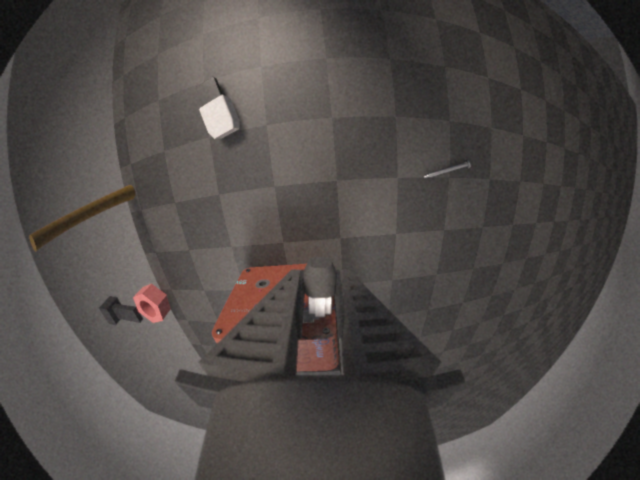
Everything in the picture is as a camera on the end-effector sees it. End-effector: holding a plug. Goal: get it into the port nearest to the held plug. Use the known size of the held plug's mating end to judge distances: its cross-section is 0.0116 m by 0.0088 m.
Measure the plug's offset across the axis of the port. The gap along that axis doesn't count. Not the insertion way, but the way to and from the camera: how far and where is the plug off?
2 mm too close to the camera
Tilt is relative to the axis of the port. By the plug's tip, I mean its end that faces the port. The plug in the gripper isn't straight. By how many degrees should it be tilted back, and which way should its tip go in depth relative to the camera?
3°, tip toward the camera
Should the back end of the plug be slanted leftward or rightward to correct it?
It should be slanted leftward.
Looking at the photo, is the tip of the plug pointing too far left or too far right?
It's pointing too far left.
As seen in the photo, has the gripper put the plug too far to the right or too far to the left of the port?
It has put it too far to the right.
